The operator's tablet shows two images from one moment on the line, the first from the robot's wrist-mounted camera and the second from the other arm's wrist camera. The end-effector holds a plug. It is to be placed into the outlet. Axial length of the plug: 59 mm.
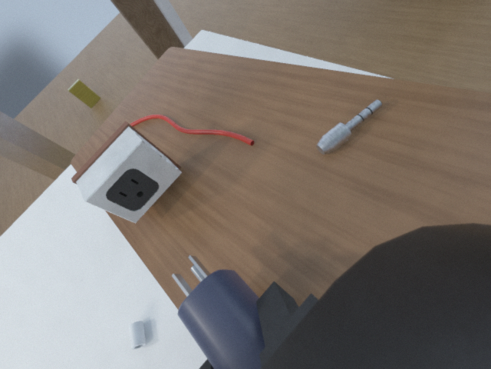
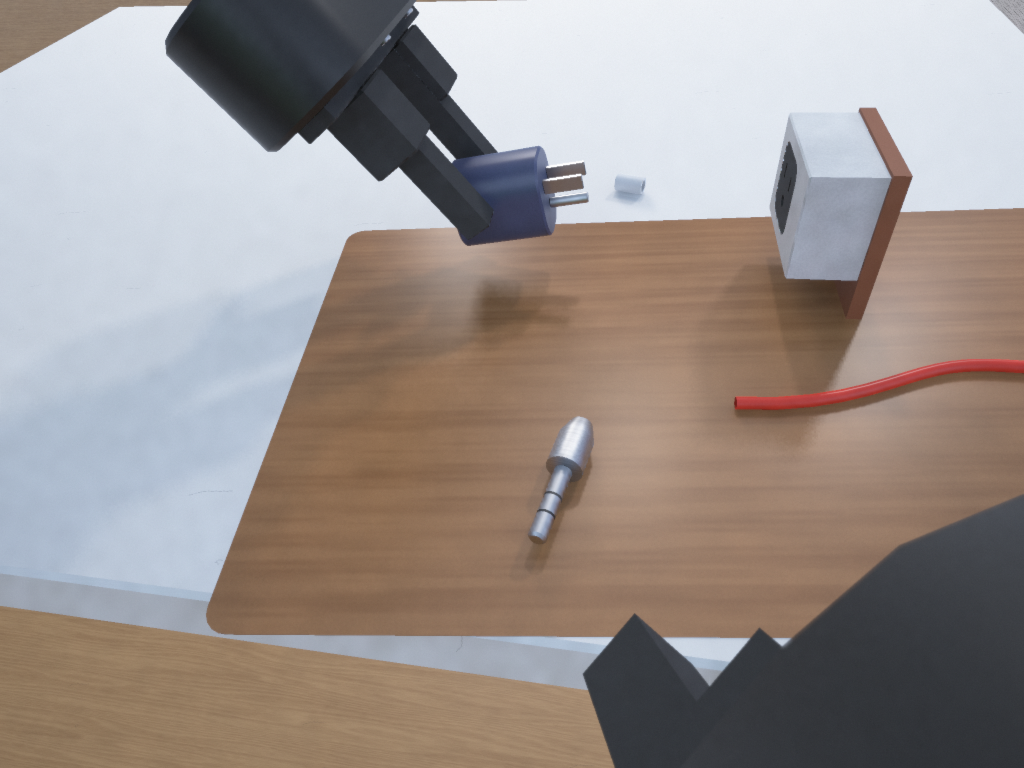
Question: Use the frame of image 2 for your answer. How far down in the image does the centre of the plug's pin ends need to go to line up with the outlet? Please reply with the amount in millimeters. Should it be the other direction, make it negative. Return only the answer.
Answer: 0.2
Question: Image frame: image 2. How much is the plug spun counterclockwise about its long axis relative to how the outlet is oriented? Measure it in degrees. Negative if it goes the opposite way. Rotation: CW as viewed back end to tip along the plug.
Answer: 0.7
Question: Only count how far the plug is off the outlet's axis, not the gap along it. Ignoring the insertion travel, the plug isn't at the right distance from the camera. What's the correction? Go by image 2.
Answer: Move it farther from the camera.
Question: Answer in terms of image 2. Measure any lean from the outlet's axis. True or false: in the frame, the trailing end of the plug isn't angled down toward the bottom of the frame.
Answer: False
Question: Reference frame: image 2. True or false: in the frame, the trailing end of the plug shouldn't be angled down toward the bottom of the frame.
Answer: True
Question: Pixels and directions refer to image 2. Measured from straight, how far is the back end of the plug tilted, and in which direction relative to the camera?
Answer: 5.5°, away from the camera
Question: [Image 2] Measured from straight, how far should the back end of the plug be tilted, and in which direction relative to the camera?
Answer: 5.5°, toward the camera
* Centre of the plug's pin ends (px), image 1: [188, 265]
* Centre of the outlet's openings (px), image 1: [134, 191]
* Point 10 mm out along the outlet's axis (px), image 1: [138, 197]
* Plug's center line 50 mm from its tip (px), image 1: [251, 344]
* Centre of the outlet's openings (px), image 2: [785, 188]
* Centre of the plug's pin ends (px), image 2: [586, 185]
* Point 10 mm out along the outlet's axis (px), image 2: [760, 188]
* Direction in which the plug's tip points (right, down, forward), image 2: [0.96, -0.07, -0.28]
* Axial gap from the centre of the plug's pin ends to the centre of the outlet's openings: 85.0 mm
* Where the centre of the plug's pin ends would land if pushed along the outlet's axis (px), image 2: [786, 187]
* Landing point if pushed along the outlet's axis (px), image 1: [134, 188]
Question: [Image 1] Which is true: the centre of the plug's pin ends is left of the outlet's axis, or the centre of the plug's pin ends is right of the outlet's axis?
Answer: Right
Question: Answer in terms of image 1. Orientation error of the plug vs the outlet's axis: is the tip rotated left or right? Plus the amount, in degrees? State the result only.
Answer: Left, 3.2°
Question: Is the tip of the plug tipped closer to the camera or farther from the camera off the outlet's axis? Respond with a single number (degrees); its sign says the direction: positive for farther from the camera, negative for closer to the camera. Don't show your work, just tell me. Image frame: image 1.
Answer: -9.9
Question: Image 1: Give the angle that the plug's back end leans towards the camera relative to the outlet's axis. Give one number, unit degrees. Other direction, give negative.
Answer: -9.9
